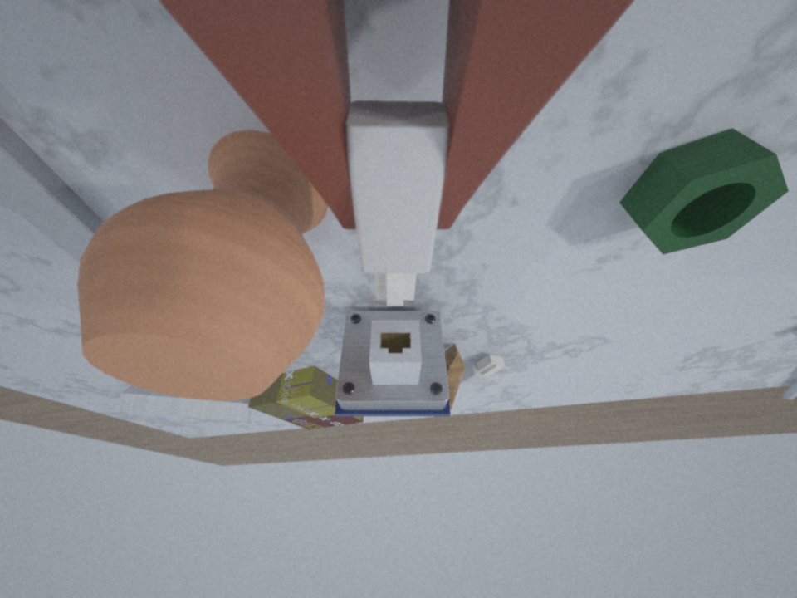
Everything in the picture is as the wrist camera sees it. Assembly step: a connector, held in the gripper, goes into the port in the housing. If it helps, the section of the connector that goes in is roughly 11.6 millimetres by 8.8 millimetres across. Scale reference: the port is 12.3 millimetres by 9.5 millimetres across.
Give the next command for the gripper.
It's lined up and straight, so slide it straight in.
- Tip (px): (395, 292)
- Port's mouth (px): (395, 340)
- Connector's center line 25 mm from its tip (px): (396, 229)
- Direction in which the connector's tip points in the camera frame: [-0.01, 0.62, 0.79]
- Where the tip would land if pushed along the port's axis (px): (395, 340)
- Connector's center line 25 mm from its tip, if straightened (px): (394, 229)
